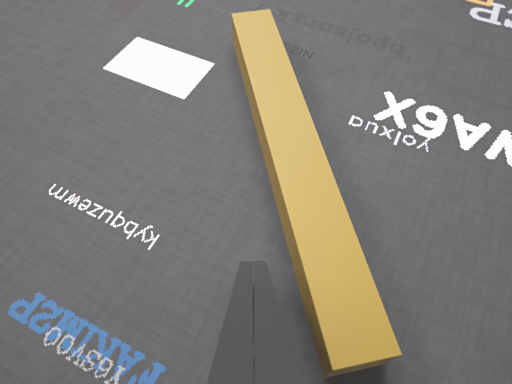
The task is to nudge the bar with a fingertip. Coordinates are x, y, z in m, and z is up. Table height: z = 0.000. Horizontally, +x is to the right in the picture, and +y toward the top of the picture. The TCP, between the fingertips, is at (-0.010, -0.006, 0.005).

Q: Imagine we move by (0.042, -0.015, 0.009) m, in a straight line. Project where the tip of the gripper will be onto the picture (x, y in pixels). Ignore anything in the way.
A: (391, 309)

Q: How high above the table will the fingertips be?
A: 0.015 m

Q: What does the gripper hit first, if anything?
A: The bar
